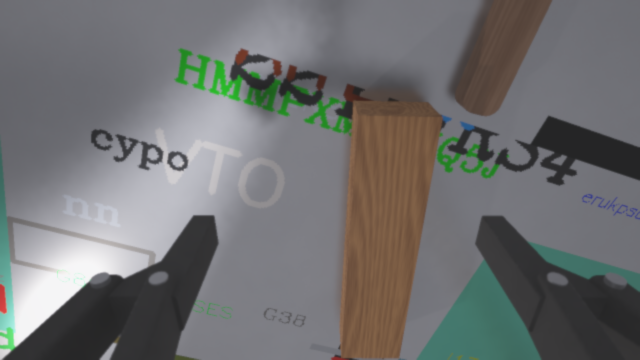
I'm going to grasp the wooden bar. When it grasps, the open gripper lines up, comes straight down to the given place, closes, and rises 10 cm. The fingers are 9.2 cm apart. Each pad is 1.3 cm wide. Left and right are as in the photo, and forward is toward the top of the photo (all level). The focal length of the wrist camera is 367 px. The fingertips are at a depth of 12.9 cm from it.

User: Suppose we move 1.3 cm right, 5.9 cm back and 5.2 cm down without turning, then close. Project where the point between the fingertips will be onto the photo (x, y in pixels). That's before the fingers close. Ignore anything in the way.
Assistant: (360, 264)

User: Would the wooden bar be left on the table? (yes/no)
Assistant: no
